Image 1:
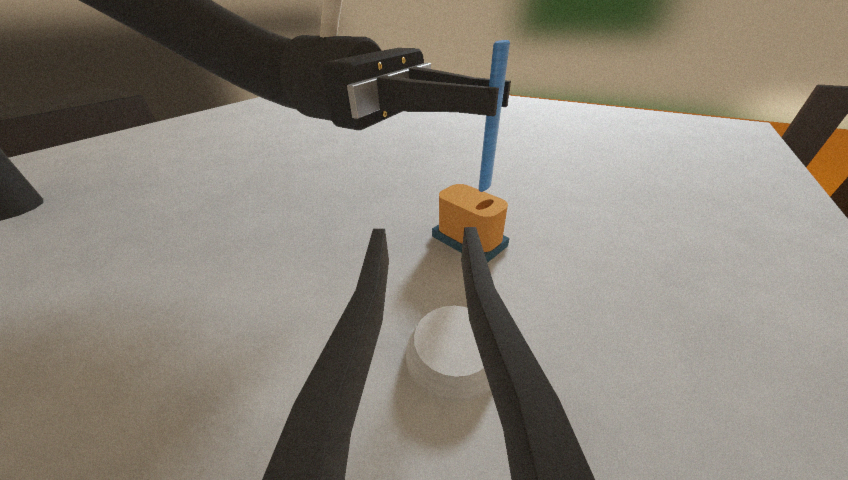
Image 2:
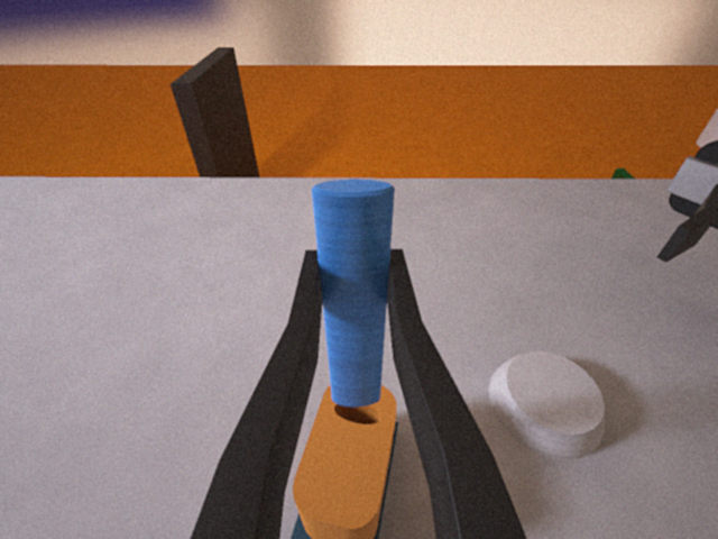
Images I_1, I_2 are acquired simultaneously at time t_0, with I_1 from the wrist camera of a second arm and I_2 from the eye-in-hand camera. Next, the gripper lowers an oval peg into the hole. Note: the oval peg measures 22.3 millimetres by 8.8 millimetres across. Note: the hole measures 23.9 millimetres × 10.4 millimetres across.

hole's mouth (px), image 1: (484, 204)
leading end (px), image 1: (484, 187)
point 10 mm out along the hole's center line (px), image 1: (485, 194)
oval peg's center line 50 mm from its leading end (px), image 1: (491, 130)
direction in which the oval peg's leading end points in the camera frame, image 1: [0.01, 0.79, 0.62]
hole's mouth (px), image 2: (357, 412)
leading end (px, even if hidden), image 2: (356, 398)
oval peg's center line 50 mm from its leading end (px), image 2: (355, 328)
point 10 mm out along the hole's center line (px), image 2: (357, 402)
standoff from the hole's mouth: 16.8 mm
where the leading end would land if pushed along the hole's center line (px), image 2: (356, 416)
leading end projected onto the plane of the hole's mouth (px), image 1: (483, 203)

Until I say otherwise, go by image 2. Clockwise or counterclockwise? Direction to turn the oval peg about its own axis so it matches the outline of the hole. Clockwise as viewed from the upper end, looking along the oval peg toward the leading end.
clockwise

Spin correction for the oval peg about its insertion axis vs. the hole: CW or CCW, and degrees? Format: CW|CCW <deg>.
CW 15

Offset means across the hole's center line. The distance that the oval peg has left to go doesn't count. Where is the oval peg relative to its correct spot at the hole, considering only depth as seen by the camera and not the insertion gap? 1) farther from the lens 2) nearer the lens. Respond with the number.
2

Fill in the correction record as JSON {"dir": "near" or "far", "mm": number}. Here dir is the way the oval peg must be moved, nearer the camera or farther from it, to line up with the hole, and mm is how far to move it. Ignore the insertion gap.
{"dir": "far", "mm": 1.8}

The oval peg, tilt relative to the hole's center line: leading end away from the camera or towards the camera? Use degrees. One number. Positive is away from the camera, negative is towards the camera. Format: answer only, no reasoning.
-1
